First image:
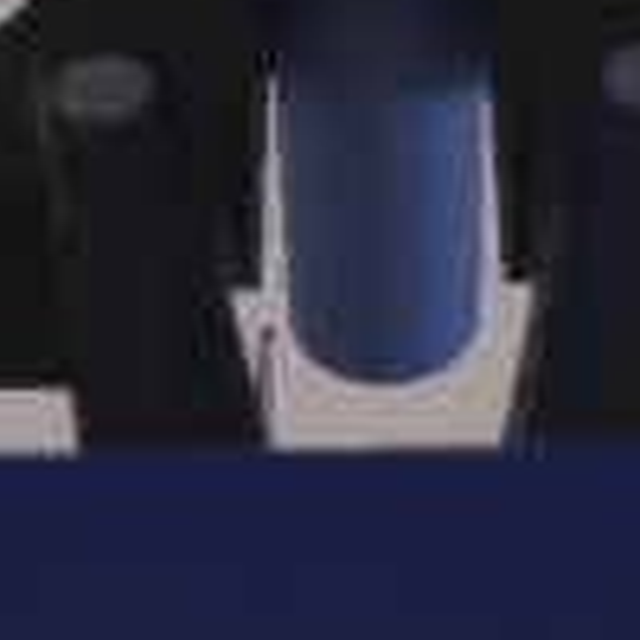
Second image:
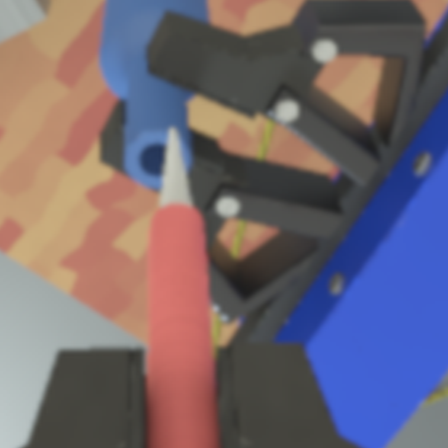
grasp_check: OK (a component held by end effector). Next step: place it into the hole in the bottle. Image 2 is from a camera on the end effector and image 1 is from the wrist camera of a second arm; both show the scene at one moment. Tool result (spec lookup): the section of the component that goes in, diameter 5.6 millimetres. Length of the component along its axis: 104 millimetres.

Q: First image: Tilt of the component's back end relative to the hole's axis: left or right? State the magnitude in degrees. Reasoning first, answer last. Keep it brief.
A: Tip at [267, 332]
10 mm back along its center line: [265, 423]
If it were straight, that would be at [275, 427]
The difference has a component of 9.7 px left
At about 14.36 px/mm, that's 9.7 / 14.36 = 0.7 mm
Its back end leans asin(0.7 / 10) = 4° that way, so its tip points right
Final answer: Left, 4°

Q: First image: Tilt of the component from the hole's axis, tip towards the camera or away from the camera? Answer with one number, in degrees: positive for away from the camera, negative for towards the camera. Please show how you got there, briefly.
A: Tip at [267, 332]
10 mm back along its center line: [265, 423]
If it were straight, that would be at [275, 427]
The difference has a component of 4.5 px away from the camera
At about 11.02 px/mm, that's 4.5 / 11.02 = 0.4 mm
Its back end leans asin(0.4 / 10) = 2° that way, so its tip points towards the camera
Final answer: -2

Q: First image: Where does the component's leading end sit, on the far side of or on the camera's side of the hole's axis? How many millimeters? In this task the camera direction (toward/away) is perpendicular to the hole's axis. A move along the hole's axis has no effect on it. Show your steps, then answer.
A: The first image: tip at [267, 332], hole at [384, 317]
The second image: tip at [173, 130], hole at [157, 160]
Let g be the gap along the axis, d the offset away from the first image's camera, and s the offset to the right in the first image
s ≈ -7.7 mm
In the first image it looks 0.9 mm out along the axis: 0.67 g - 0.74 d - 0.03 s = 0.9
In the second image it looks 2.8 mm across the axis (right is positive): -0.87 d - 0.49 s = 2.8
Solving: g = 2.2 mm, d = 1.1 mm
Final answer: Far side, 1.1 mm
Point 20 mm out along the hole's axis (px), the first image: [389, 502]
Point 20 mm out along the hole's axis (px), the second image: [158, 213]
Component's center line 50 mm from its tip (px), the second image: [177, 258]
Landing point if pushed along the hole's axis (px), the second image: [173, 125]
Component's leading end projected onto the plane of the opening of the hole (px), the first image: [266, 311]

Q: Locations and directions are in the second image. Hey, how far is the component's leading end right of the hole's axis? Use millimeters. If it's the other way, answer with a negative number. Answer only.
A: 3.0

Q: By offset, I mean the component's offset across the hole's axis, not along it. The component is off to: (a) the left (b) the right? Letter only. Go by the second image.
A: b
